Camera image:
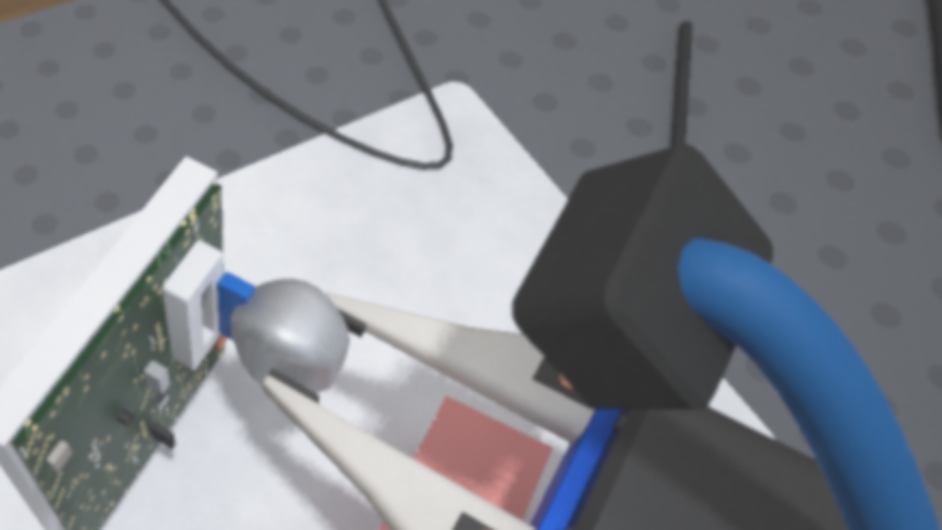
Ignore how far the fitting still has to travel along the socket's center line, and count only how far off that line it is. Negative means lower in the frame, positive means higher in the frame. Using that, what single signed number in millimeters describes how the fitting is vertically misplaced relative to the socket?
+5.0 mm
